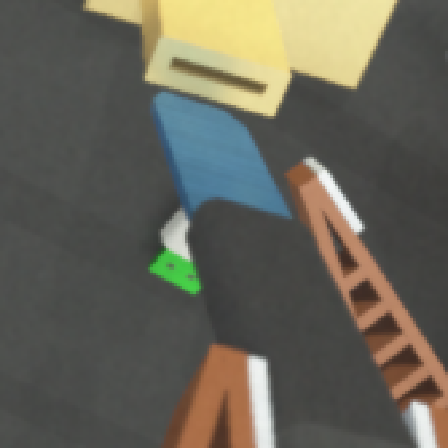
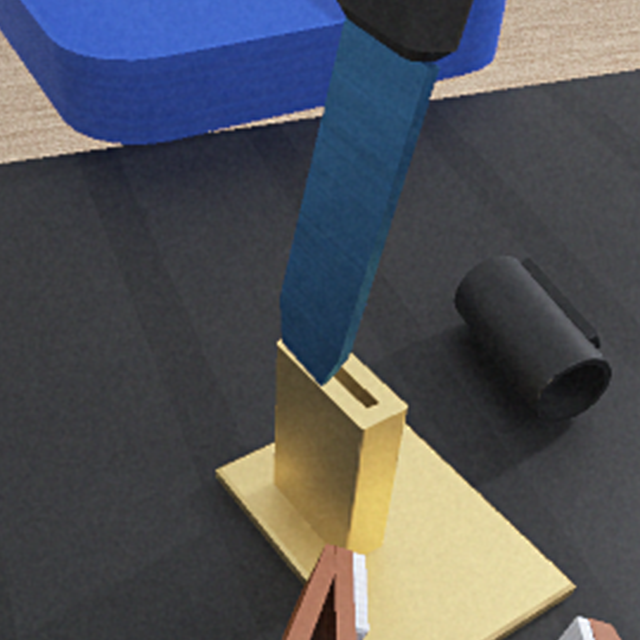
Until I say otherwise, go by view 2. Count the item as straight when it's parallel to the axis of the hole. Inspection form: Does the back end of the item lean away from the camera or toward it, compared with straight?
The back end leans 5° away from the camera.
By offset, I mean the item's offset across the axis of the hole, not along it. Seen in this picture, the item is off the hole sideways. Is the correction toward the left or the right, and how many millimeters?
Toward the right, 6.7 mm
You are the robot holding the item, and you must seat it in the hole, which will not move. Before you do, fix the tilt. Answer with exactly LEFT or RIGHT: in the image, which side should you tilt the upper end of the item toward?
LEFT
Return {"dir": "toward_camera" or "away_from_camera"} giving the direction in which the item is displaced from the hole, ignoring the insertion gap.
{"dir": "toward_camera"}
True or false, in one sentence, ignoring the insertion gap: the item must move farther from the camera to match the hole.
True, it must move farther from the camera.
